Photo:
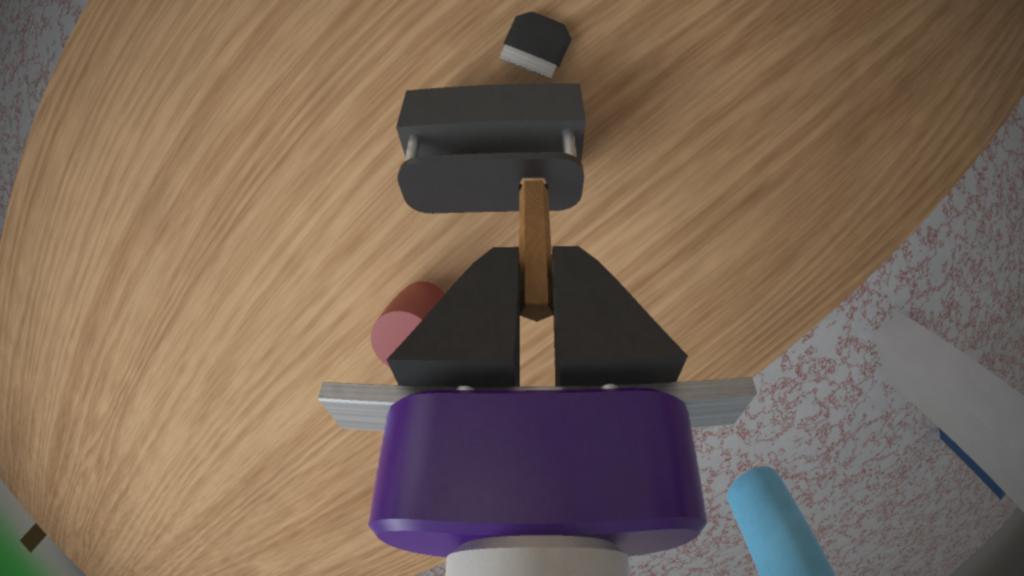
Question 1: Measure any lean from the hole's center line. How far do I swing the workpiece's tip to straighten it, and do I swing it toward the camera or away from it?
8°, toward the camera
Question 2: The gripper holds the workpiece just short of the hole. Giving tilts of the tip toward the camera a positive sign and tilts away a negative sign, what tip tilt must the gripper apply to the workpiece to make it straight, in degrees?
+8°
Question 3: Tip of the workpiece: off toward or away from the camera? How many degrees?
Away, 8°
